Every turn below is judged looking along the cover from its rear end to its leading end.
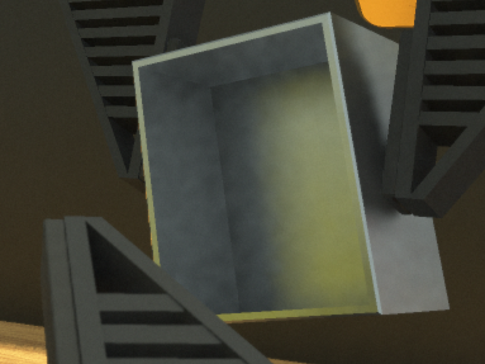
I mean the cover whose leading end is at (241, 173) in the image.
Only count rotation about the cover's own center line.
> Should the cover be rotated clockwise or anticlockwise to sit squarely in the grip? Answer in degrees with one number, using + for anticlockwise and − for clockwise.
11
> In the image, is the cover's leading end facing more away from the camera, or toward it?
toward
